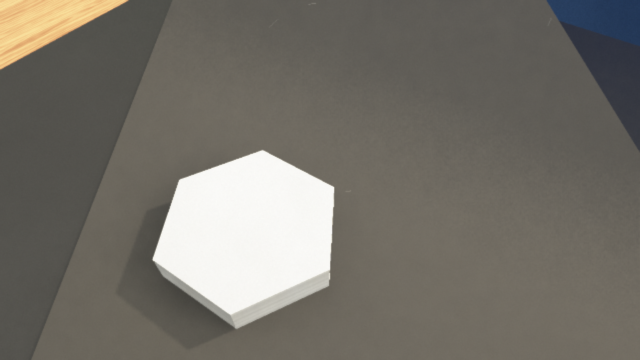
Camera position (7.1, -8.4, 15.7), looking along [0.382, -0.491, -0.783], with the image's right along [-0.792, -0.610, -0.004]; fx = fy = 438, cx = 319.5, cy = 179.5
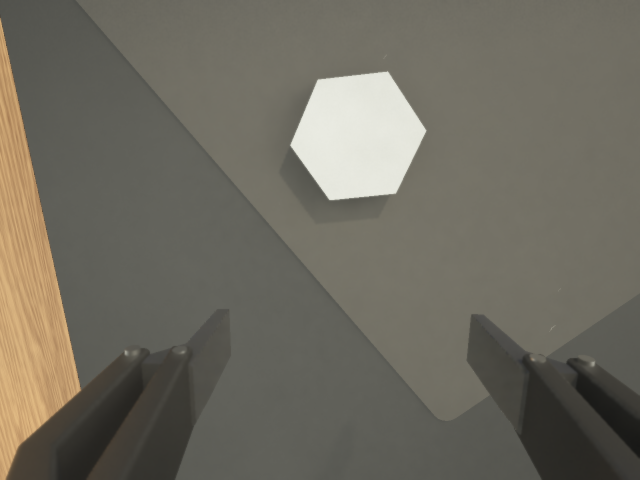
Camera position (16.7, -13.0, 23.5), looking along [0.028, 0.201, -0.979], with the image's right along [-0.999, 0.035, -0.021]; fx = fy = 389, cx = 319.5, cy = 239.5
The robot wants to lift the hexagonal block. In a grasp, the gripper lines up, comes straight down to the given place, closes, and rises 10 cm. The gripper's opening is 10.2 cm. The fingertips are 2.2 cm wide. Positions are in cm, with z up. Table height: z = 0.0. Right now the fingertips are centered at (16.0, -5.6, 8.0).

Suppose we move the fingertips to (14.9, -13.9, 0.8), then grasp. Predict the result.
It's held firmly, and lifts cleanly.

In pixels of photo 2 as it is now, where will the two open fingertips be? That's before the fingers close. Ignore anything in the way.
(268, 141) and (449, 143)

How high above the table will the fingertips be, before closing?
0.8 cm

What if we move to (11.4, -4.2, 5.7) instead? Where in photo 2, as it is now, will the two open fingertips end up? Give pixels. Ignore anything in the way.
(338, 336) and (547, 341)

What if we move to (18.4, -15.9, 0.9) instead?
(204, 106) and (388, 108)

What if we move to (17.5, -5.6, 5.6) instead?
(213, 312) and (422, 317)

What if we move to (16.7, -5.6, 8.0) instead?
(214, 333) and (452, 338)

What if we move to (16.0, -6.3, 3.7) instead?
(249, 286) and (440, 290)

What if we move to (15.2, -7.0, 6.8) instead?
(252, 293) and (478, 297)
